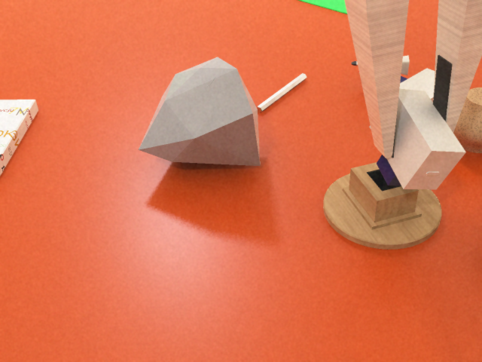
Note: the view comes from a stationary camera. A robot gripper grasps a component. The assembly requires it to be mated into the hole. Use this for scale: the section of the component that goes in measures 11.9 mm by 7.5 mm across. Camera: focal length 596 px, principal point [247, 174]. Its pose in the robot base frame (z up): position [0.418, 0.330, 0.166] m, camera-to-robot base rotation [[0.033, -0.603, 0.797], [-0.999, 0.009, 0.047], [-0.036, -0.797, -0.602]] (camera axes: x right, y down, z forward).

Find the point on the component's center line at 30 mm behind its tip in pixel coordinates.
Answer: [427, 119]
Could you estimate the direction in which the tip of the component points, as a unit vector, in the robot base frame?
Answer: [0.13, 0.34, -0.93]
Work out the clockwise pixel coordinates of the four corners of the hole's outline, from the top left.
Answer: [367, 172], [385, 168], [400, 185], [382, 190]
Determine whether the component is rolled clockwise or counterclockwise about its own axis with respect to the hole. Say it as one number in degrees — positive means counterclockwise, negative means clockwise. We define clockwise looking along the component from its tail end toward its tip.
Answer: -2
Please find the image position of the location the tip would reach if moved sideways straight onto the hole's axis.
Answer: [384, 169]
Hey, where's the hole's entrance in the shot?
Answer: [383, 179]
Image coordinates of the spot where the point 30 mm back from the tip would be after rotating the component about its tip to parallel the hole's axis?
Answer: [398, 109]
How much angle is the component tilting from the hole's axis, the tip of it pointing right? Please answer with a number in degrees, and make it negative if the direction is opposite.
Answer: -21
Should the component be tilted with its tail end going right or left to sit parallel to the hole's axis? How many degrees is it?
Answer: Left, 21°
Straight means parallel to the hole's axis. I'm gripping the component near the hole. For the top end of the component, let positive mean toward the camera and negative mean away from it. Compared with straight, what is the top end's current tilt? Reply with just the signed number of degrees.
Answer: 3
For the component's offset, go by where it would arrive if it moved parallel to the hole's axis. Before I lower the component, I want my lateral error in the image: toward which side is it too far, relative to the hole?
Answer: The right.
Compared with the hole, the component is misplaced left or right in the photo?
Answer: Right
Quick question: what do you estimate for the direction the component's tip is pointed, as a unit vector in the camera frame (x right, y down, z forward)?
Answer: [-0.31, 0.67, 0.68]
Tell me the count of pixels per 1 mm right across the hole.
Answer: 2.5
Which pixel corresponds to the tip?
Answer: [389, 174]
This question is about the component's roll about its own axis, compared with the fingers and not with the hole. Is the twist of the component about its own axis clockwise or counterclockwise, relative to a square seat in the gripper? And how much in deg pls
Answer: Clockwise, 3°
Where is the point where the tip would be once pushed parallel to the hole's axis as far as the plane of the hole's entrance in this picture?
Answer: [388, 184]
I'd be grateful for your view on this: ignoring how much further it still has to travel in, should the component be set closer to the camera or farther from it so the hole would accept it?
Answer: farther
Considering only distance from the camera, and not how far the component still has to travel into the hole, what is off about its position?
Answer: It is too close to the camera
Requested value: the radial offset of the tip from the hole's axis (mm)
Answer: 4 mm
